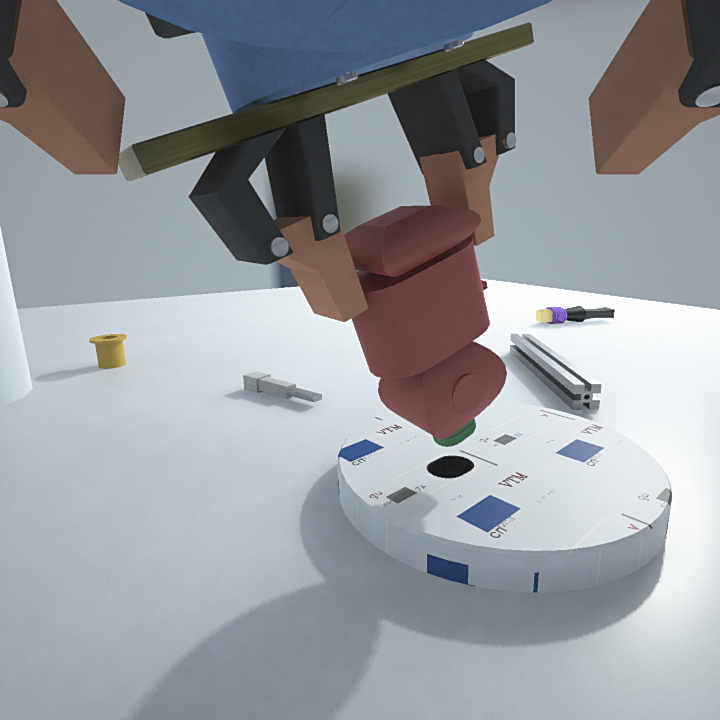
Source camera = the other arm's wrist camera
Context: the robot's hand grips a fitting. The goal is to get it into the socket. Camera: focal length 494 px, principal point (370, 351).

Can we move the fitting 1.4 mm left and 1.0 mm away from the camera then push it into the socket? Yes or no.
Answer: No. Tilt the fitting's rear end 14 degrees right and 15 degrees away from the camera, pivoting on its tip. Turn it 11 degrees counterclockwise, as seen from its rear end. Then make that move, and push it straight in.

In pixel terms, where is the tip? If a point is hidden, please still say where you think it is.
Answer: (455, 432)

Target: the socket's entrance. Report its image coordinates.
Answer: (450, 466)

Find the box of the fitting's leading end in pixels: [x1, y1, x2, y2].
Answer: [434, 419, 475, 446]

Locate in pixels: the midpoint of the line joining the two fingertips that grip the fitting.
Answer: (408, 272)

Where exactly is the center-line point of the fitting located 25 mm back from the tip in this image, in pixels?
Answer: (439, 376)

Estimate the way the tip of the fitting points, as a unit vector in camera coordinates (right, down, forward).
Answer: [0.29, 0.85, 0.43]

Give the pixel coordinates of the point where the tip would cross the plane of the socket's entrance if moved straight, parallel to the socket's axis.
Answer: (454, 467)

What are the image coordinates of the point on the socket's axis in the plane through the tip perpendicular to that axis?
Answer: (451, 431)

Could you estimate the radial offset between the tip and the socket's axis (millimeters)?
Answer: 1.7
